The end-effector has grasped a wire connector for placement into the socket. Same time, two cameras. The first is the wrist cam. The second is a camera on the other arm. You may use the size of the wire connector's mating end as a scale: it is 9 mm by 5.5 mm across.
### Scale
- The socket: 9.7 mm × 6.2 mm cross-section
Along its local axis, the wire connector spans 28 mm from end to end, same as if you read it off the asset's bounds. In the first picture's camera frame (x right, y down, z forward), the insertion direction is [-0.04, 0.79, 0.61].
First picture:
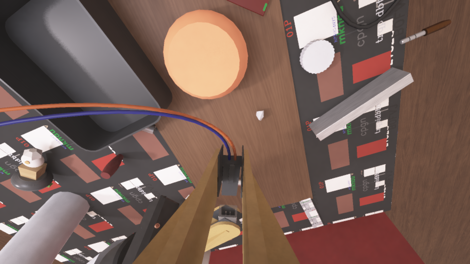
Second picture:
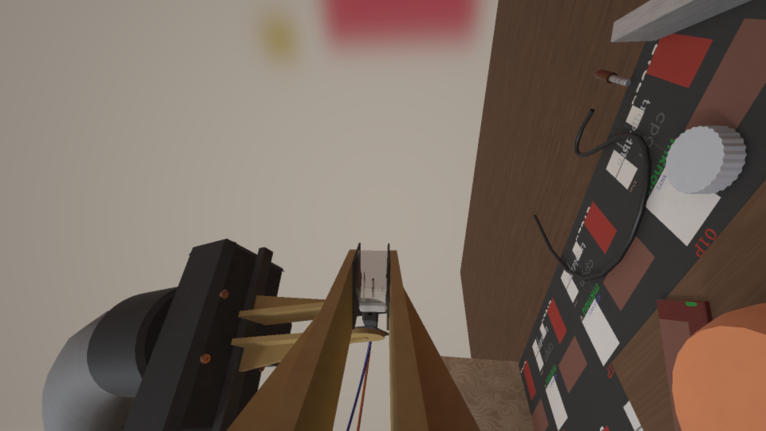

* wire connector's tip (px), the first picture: (228, 191)
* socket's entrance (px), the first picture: (228, 210)
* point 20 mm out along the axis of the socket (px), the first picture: (228, 193)
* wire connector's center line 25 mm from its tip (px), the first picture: (231, 163)
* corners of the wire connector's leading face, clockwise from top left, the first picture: (221, 187), (236, 188), (236, 196), (221, 195)
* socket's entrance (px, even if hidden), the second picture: (373, 293)
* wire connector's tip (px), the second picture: (370, 310)
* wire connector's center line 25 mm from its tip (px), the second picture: (371, 320)
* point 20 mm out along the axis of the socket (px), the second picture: (374, 308)
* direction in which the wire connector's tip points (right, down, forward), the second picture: [0.01, -0.47, -0.88]
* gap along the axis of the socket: 24 mm
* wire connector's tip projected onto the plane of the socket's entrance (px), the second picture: (368, 293)
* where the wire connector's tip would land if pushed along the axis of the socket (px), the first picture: (228, 213)
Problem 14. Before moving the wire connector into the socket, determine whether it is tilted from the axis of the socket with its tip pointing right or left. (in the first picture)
left
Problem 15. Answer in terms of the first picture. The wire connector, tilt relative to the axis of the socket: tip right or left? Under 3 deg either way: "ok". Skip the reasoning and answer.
ok
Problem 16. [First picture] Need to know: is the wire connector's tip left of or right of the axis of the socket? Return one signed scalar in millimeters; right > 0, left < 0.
0
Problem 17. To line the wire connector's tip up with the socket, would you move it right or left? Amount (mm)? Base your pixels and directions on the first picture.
0 mm
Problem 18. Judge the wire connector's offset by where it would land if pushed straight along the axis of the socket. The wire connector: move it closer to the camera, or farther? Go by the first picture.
Farther
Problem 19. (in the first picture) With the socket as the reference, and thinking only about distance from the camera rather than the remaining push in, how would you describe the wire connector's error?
Closer to the camera than the target
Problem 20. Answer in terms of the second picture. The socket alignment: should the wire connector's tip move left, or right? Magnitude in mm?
right, 2 mm
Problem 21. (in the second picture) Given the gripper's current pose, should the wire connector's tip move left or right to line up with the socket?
right
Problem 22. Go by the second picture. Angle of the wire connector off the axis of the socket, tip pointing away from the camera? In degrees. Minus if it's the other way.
-2
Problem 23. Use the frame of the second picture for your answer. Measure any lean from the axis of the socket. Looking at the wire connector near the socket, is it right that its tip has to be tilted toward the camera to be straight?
No
